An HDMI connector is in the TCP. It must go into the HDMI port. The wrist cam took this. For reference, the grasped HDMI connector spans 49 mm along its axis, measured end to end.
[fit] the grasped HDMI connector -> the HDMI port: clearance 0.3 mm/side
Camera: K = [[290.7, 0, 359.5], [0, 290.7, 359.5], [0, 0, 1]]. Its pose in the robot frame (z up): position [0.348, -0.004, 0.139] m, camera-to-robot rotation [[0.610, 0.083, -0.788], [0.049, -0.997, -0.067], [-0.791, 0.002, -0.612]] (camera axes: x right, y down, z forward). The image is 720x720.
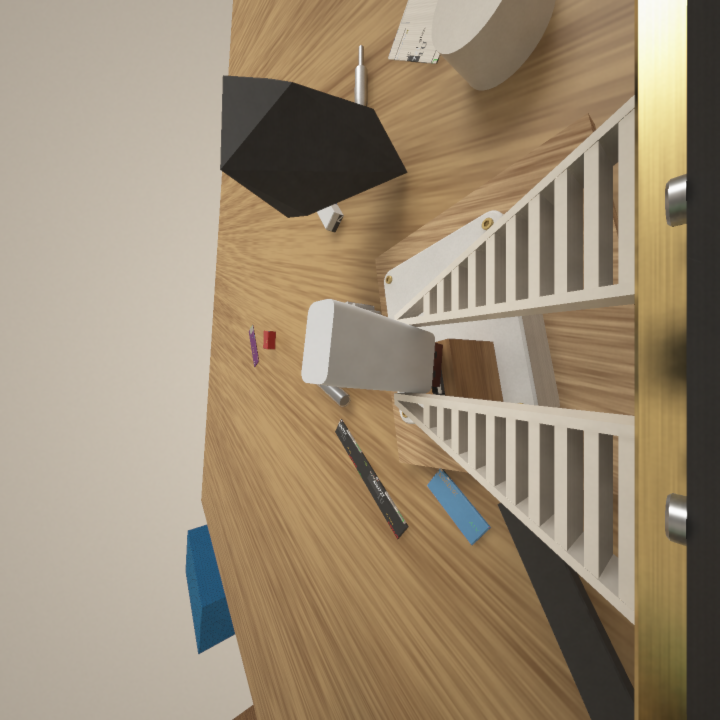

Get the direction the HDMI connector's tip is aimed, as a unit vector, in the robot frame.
[-0.10, -0.13, -0.99]

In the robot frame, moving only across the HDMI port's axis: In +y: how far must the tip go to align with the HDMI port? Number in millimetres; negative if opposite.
-3.9

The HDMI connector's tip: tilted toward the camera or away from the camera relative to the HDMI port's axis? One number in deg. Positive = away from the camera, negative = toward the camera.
7

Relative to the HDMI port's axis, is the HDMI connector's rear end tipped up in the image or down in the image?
up

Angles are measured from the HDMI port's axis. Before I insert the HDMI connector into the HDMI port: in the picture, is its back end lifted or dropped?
Lifted

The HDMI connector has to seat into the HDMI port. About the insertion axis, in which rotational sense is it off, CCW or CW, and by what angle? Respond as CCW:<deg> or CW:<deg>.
CW:10

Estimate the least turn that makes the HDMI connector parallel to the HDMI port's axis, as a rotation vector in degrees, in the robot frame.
[8, -6, 0]

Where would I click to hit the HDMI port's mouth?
(436, 377)

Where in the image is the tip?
(435, 365)

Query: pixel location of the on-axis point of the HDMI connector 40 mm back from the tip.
(346, 347)

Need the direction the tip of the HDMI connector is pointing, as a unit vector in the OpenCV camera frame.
[0.71, 0.12, 0.69]

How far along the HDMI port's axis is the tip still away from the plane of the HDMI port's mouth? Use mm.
1.2 mm

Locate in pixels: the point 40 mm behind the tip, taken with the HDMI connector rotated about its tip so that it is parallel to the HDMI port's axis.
(334, 368)

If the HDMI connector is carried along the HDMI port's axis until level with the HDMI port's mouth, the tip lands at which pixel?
(438, 365)
